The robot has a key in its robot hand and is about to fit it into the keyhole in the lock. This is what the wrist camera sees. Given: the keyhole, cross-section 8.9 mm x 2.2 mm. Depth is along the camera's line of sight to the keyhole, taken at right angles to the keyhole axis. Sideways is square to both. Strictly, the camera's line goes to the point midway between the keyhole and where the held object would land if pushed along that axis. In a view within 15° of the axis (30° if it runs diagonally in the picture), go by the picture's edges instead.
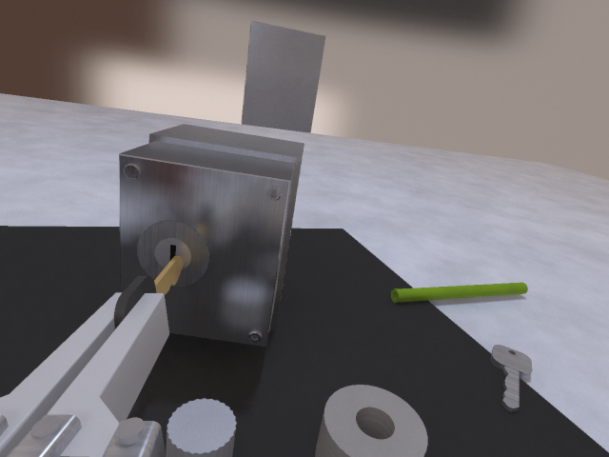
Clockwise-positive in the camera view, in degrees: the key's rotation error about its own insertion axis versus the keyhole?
-8.7°
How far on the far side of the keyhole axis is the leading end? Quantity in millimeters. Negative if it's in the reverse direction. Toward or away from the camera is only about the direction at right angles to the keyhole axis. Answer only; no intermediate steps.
0.7
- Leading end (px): x=180, y=262
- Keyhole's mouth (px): x=172, y=255
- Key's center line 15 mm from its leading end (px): x=167, y=280
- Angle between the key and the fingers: 0.0°
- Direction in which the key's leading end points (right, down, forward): [0.02, -0.34, 0.94]
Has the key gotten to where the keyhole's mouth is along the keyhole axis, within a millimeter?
Yes
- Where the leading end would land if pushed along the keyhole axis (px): x=180, y=262
